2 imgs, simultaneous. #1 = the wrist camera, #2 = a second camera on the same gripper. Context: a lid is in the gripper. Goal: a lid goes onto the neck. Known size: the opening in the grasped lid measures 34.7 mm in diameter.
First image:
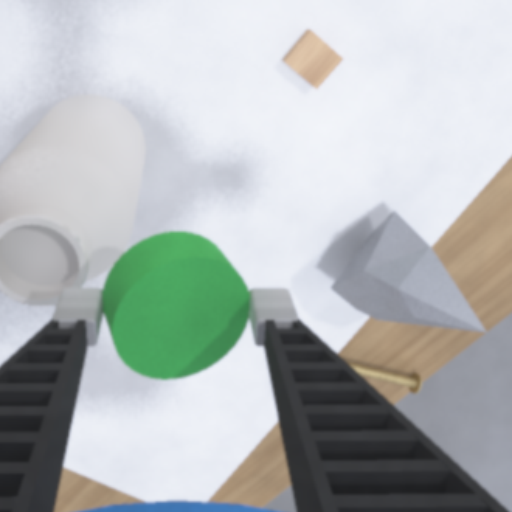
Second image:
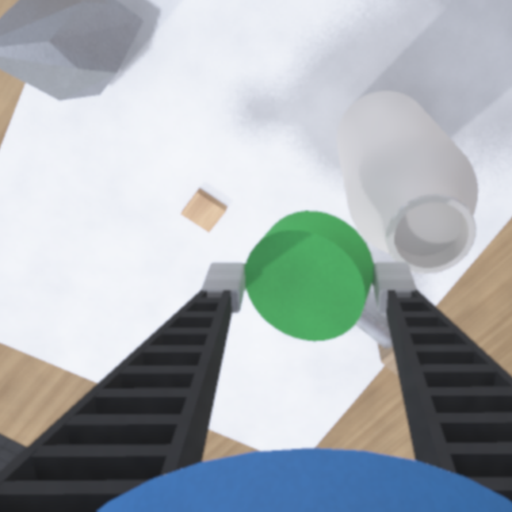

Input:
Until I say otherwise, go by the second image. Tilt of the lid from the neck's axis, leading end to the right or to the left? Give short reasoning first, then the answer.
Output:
Leading end at x=316, y=263
10 mm back along its center line: x=307, y=279
If it were straight, that would be at x=317, y=280
The difference has a component of 9.0 px to the left
At about 3.21 px/mm, that's 9.0 / 3.21 = 2.8 mm
Its tail end leans asin(2.8 / 10) = 16° that way, so its leading end points to the right
=> right
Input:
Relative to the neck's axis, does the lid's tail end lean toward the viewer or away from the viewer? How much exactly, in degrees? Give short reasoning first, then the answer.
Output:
Leading end at x=316, y=263
10 mm back along its center line: x=307, y=279
If it were straight, that would be at x=317, y=280
The difference has a component of 3.0 px toward the viewer
At about 2.78 px/mm, that's 3.0 / 2.78 = 1.1 mm
Its tail end leans asin(1.1 / 10) = 6° that way, so its leading end points away from the viewer
=> 6° toward
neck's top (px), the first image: x=36, y=263
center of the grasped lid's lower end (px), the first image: x=167, y=290
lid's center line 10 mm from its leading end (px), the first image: x=178, y=310
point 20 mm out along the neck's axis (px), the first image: x=19, y=298
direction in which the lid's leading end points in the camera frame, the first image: [-0.31, -0.39, 0.86]
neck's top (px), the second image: x=431, y=236
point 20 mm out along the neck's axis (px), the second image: x=445, y=265
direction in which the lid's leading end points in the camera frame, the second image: [0.28, -0.34, 0.90]
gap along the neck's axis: 17.3 mm
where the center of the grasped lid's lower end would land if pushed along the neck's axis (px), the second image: x=316, y=238
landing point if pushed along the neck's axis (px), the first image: x=168, y=261
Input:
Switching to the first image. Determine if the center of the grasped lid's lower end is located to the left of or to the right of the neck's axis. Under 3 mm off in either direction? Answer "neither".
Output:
right
